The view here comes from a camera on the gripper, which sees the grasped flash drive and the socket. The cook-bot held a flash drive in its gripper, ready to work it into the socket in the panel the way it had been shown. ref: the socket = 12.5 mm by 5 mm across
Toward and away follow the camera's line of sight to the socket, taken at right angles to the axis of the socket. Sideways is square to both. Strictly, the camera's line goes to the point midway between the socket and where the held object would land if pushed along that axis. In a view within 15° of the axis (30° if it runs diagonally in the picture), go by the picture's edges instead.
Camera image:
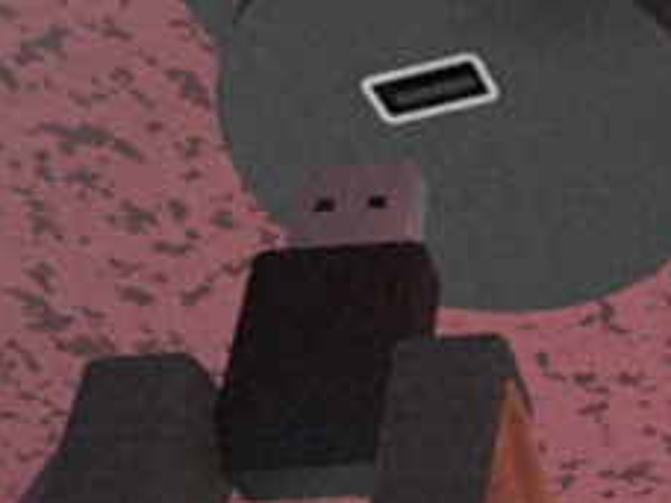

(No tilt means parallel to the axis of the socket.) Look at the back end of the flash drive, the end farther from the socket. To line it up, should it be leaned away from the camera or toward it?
Toward it
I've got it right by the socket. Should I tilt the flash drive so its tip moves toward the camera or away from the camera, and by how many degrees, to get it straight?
Tip away from the camera, 2.5°
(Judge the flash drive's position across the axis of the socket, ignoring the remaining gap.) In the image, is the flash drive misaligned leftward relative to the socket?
Yes
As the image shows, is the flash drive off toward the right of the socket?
No
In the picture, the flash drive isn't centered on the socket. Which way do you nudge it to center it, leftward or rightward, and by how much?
Rightward, 4.6 mm
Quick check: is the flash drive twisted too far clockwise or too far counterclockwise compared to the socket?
clockwise
